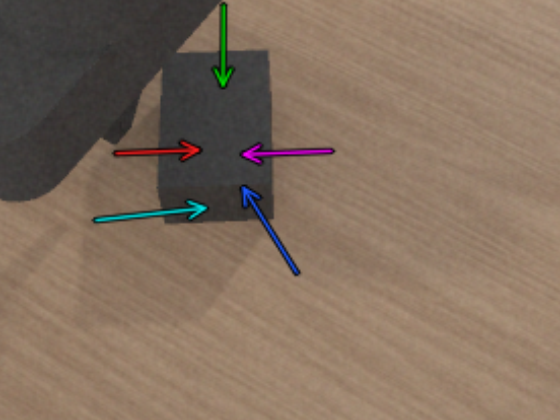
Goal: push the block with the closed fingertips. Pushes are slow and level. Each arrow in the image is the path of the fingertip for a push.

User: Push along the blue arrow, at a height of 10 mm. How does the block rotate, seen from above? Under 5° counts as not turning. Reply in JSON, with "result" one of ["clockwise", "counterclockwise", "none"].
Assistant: {"result": "none"}
